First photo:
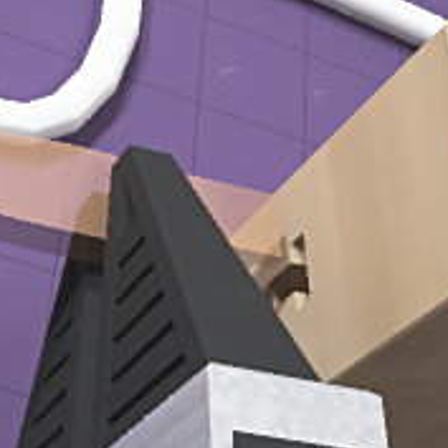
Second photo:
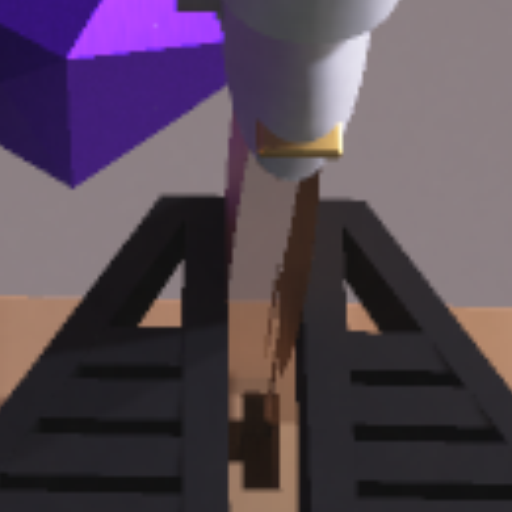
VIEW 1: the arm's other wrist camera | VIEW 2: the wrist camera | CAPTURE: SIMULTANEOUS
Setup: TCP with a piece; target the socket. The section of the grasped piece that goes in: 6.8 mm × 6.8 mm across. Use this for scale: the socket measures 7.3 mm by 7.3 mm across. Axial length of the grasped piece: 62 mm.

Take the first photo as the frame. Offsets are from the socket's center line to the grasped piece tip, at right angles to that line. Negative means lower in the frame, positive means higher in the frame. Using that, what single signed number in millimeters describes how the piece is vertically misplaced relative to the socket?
+3.1 mm

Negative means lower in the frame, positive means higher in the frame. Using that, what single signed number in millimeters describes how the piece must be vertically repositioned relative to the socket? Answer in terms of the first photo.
-3.1 mm

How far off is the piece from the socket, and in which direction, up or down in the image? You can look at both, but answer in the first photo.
3.1 mm up

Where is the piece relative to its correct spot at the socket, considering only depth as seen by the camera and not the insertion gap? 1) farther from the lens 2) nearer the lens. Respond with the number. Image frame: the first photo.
1

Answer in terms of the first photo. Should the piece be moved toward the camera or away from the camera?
toward the camera

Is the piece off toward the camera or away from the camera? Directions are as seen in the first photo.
away from the camera
